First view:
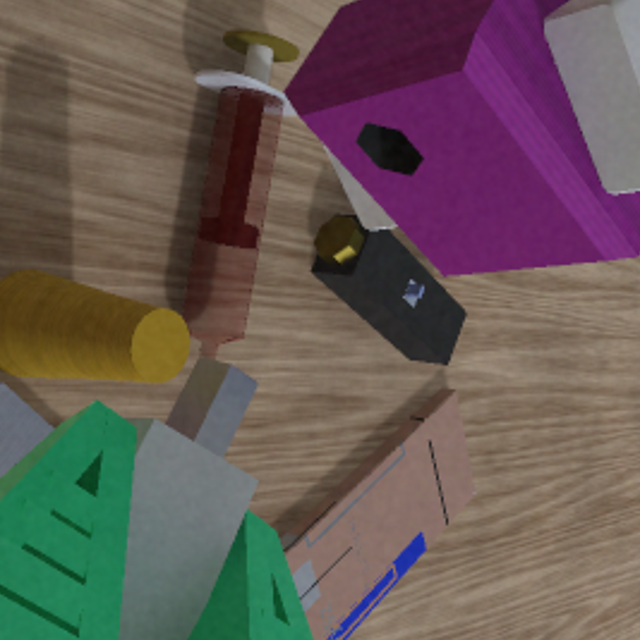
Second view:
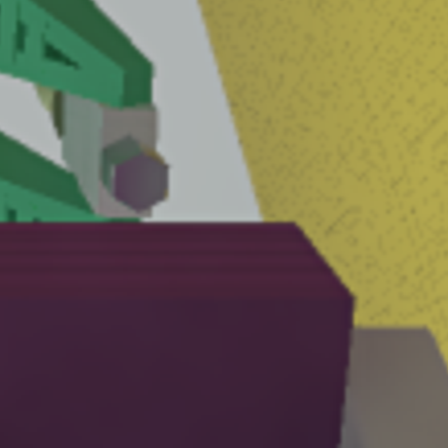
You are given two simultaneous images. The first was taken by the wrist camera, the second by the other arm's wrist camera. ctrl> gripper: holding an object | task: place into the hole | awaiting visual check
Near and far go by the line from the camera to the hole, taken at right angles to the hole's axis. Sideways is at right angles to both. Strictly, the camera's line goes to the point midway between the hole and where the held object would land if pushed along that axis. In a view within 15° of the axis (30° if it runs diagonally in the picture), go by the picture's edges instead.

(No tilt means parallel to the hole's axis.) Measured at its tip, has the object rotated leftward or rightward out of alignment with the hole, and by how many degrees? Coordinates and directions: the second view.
Rightward, 2°

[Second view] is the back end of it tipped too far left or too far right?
left

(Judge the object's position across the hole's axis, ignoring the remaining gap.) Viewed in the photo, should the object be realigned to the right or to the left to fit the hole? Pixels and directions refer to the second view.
Left

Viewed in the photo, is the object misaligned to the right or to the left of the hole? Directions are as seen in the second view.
Right

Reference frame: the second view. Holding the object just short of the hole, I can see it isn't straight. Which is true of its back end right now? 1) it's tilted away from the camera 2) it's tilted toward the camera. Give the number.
1
